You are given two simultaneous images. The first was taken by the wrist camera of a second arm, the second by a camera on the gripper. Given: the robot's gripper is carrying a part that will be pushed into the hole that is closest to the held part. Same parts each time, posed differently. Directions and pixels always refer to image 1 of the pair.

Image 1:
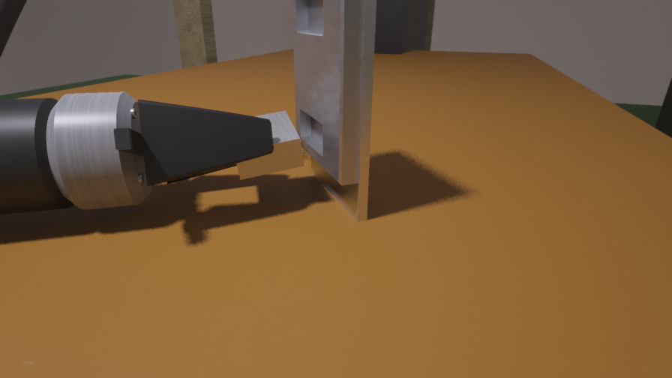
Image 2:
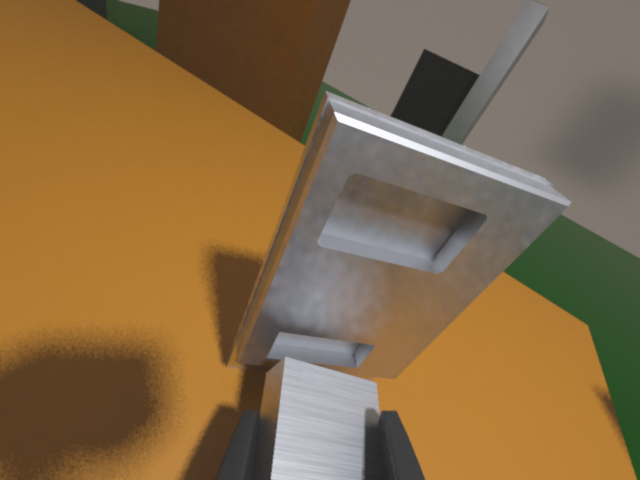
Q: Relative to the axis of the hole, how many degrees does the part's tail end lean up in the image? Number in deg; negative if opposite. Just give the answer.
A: -6
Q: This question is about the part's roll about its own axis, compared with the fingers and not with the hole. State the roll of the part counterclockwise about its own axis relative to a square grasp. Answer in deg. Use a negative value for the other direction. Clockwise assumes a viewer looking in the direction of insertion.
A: -30
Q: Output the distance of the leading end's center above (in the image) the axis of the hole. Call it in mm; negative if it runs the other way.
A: -2.2
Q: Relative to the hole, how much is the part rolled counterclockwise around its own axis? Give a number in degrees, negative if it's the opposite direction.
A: -9
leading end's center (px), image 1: (294, 136)
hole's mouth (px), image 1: (310, 131)
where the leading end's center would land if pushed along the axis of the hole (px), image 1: (310, 135)

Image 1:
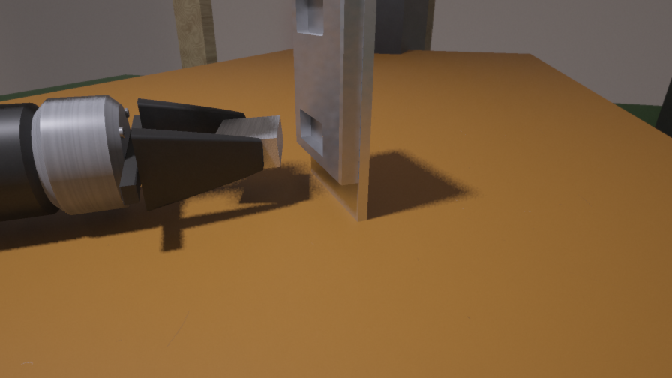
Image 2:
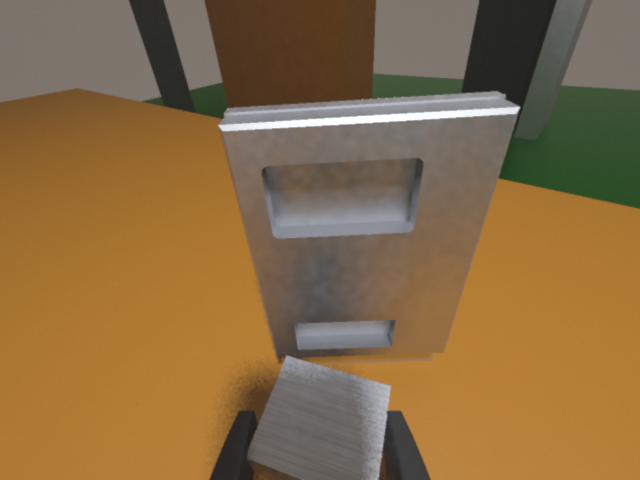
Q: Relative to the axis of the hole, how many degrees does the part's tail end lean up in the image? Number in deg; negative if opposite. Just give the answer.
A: 1
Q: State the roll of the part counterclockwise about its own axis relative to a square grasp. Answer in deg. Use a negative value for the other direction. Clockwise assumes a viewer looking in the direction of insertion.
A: 1
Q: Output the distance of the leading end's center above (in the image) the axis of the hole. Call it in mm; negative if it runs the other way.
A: -2.9
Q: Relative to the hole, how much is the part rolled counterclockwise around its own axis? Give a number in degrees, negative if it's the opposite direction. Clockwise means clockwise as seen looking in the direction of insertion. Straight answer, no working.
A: -3
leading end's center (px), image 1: (280, 139)
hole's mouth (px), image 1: (310, 131)
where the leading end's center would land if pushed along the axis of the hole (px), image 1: (308, 136)

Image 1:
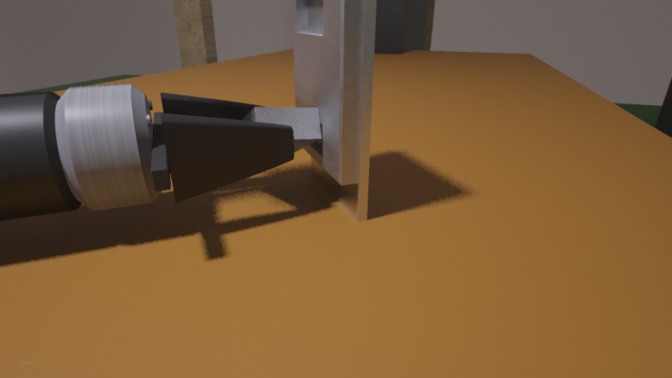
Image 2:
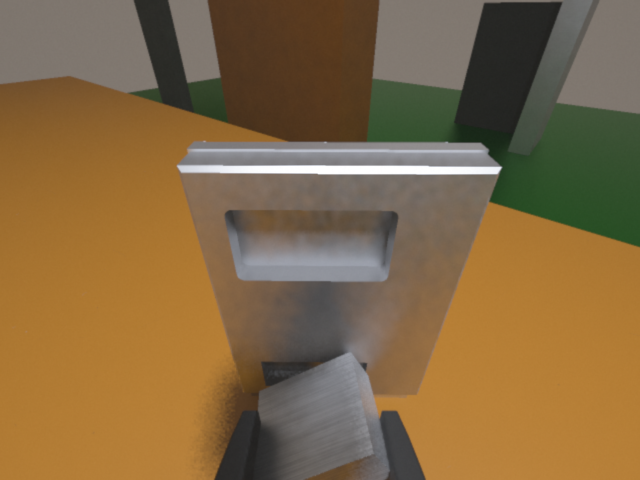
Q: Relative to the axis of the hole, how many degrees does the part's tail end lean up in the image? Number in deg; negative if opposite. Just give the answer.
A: 4
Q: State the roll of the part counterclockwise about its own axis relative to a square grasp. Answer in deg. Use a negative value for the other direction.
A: 28
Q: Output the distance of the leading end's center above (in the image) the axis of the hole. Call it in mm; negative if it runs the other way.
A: 0.0
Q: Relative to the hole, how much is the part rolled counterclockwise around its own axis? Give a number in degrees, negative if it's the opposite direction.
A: 28
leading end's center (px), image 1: (304, 131)
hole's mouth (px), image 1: (310, 131)
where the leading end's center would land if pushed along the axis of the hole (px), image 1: (310, 131)

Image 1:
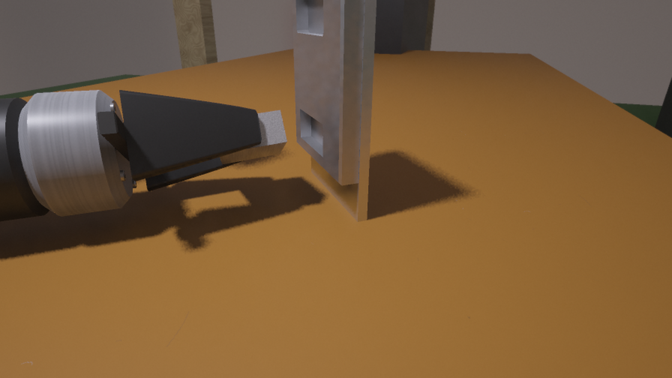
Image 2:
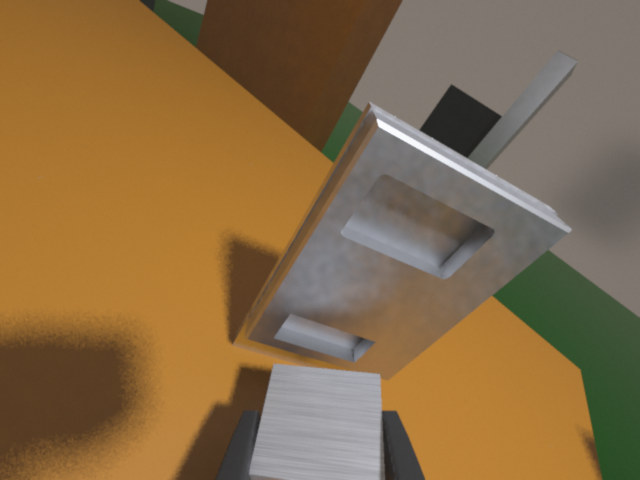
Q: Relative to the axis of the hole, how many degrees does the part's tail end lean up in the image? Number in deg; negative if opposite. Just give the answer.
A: -4
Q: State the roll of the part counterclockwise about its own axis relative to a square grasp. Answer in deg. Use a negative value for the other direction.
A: 0
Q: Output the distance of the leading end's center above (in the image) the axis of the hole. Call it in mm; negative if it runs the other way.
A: 0.3
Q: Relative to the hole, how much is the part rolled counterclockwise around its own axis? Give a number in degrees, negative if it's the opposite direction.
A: 27
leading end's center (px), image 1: (280, 133)
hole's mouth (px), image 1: (310, 131)
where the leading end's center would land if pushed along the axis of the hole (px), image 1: (310, 130)

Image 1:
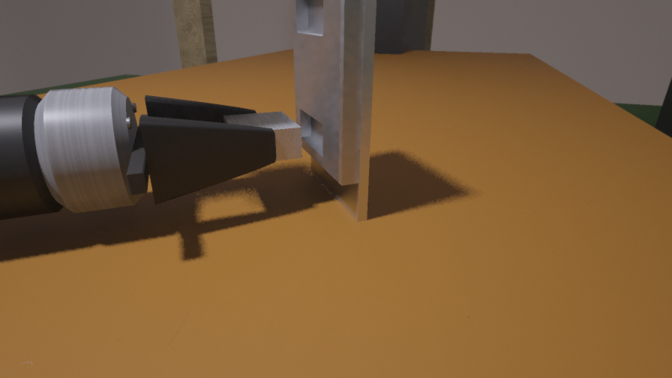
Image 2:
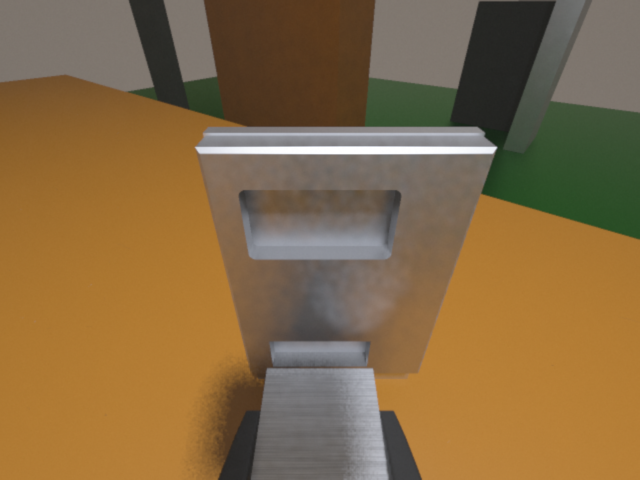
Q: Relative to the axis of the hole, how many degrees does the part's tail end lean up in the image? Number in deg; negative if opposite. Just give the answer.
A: 0
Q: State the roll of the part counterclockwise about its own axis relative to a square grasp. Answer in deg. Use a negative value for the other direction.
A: 0
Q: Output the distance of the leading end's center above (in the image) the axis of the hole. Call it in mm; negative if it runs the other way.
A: 0.0
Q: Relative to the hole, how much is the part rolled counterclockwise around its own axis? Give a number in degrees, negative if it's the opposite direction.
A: 0
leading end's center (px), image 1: (291, 133)
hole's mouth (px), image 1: (310, 131)
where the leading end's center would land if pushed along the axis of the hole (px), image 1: (310, 131)
